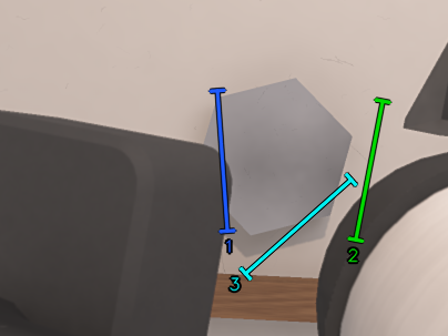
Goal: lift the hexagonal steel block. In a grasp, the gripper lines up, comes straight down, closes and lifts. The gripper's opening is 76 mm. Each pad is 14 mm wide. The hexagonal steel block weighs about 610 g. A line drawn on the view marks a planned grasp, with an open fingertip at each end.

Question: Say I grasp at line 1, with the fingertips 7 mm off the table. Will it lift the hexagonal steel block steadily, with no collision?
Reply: No.
